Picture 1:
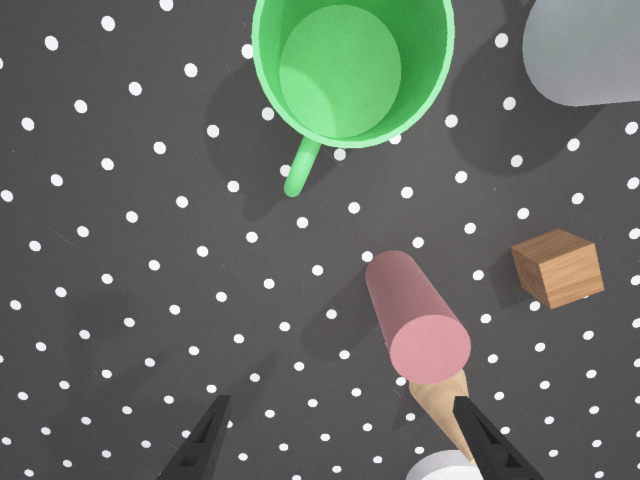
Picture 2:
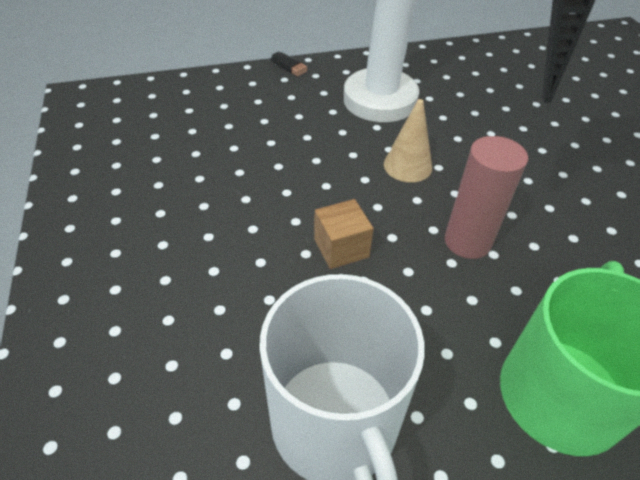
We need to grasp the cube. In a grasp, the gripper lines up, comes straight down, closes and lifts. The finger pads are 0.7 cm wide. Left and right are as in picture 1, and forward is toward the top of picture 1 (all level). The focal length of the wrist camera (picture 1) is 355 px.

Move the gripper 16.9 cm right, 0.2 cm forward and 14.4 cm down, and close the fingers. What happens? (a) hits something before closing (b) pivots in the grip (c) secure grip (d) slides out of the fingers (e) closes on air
c

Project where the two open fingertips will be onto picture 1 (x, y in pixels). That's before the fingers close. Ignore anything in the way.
[503, 257] and [608, 258]
